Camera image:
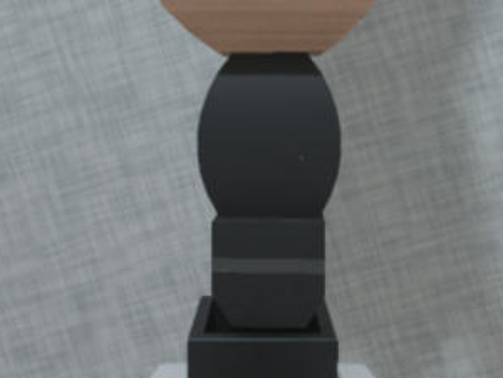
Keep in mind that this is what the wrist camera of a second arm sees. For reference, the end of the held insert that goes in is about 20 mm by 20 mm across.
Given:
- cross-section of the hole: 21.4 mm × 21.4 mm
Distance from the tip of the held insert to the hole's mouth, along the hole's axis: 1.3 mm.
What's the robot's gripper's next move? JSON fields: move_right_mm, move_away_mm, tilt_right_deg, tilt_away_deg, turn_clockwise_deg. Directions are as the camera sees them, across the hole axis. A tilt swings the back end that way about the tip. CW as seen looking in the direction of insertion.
{"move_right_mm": -1.5, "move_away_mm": 4.6, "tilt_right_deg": 0, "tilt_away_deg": 0, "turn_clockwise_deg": -3}

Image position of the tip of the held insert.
(270, 315)

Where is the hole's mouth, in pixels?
(262, 315)

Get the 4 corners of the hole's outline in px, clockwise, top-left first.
(212, 299), (312, 299), (321, 333), (203, 333)

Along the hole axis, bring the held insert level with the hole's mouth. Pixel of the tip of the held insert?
(270, 322)

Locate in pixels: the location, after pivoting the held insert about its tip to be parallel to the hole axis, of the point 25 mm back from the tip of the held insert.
(270, 184)
